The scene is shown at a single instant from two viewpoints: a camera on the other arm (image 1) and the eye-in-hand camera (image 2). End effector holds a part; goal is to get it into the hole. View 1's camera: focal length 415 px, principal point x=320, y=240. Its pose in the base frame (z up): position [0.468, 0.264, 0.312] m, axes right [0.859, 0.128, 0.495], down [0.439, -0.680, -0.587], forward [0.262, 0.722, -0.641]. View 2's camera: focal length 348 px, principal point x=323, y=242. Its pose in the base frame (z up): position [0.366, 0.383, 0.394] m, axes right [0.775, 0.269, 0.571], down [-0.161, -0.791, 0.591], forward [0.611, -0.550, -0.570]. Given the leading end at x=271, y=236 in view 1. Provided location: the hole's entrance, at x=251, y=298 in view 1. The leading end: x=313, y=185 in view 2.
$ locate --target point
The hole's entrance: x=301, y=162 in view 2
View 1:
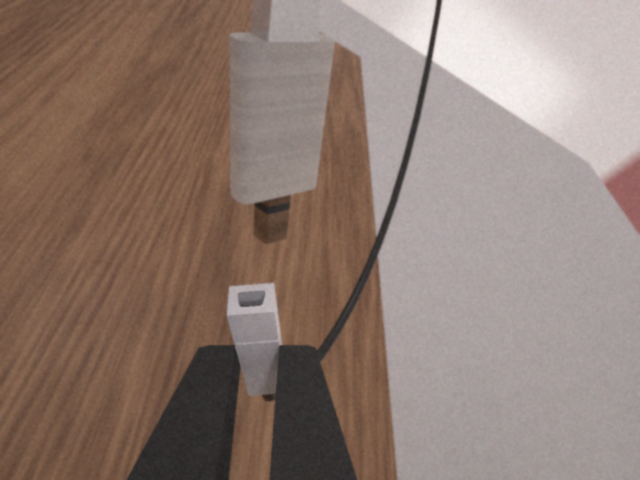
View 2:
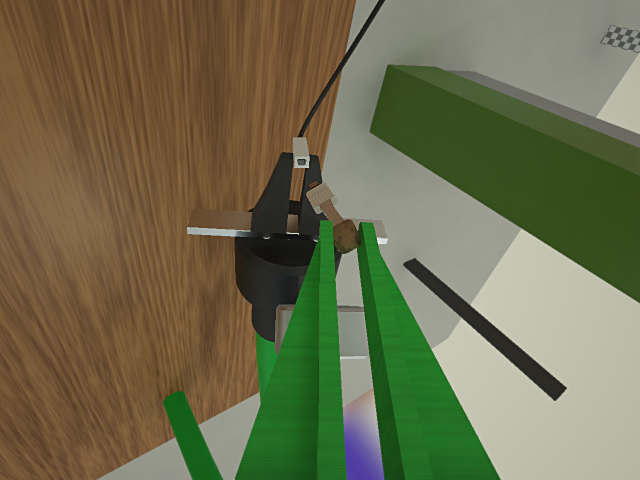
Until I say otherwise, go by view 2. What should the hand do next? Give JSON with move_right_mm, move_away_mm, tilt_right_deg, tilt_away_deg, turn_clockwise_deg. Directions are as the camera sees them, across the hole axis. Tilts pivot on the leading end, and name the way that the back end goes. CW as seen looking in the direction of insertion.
{"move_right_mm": -4.6, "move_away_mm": -5.2, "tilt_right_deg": -9, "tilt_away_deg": 5, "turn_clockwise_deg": 29}
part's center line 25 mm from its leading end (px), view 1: x=284, y=47
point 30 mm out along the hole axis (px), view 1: x=222, y=153
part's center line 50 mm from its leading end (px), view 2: x=341, y=229
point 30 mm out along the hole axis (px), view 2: x=304, y=187
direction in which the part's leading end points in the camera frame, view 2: [-0.24, -0.49, 0.84]
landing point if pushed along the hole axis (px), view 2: x=311, y=169
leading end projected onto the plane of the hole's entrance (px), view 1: x=281, y=316
